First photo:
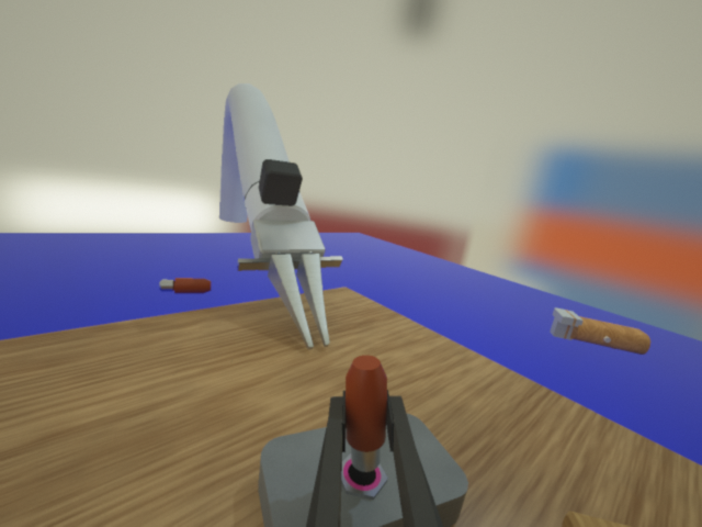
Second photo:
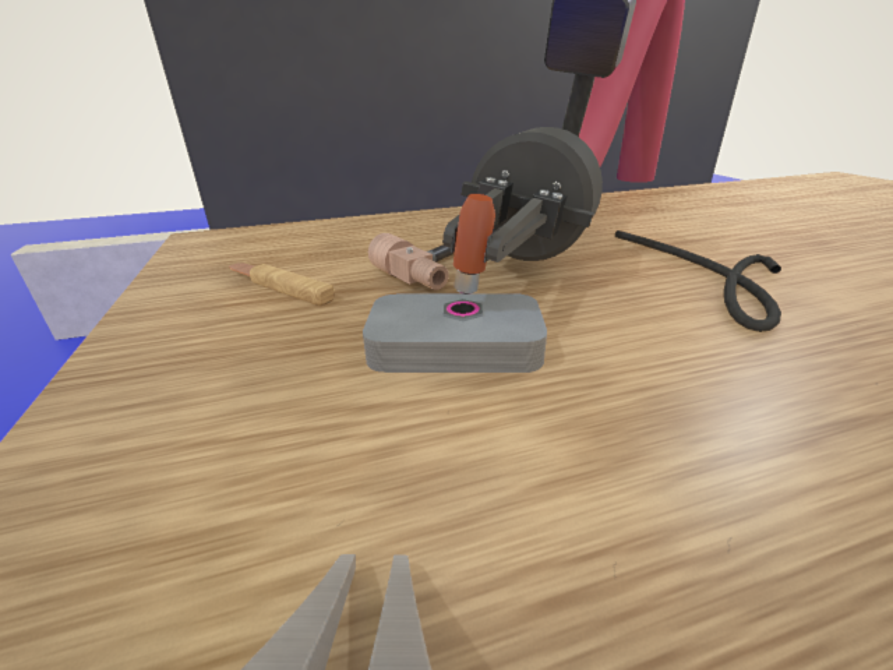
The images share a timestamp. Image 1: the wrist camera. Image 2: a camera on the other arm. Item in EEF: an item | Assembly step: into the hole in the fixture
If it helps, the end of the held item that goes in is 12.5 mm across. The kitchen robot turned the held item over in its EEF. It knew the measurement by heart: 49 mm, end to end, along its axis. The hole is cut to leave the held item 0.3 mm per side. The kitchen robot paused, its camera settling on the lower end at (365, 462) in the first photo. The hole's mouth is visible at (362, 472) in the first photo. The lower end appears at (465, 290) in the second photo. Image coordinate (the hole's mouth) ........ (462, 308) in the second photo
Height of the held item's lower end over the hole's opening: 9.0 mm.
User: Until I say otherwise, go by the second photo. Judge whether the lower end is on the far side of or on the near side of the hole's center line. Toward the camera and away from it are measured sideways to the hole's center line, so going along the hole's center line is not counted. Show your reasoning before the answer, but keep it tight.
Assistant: The second photo: lower end at (465, 290), hole at (462, 308)
The first photo: lower end at (365, 462), hole at (362, 472)
Let g be the gap along the axis, d the offset away from the second photo's camera, and s the offset to the right in the second photo
s ≈ 1.2 mm
In the second photo it looks 9.4 mm out along the axis: 0.9 g + 0.44 d = 9.4
In the first photo it looks 4.0 mm out along the axis: 0.69 g - 0.59 d - 0.42 s = 4.0
Solving: g = 9.0 mm, d = 2.9 mm
Answer: far side
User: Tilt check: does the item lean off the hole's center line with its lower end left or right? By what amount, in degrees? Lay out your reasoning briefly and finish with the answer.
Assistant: Lower end at (465, 290)
30 mm back along its center line: (474, 236)
If it were straight, that would be at (465, 234)
The difference has a component of 8.5 px right
At about 2.04 px/mm, that's 8.5 / 2.04 = 4.2 mm
Its tail end leans asin(4.2 / 30) = 8° that way, so its lower end points left
Answer: left, 8°
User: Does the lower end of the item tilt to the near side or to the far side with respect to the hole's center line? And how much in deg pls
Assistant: far side, 3°
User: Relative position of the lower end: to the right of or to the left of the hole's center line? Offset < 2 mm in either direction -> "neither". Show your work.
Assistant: Lower end at (465, 290), hole at (462, 308)
Gap along the axis ≈ 9.0 mm
Pushed straight in, it lands at (465, 306)
Its miss has a component of 2.3 px right
Scale that way ≈ 1.88 px/mm
Offset = 2.3 / 1.88 = 1.2 mm
Answer: neither
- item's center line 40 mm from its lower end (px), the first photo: (366, 382)
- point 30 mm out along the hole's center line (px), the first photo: (373, 417)
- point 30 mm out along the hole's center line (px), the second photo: (462, 254)
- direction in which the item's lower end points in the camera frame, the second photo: [-0.12, 0.83, 0.55]
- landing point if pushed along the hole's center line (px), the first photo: (362, 479)
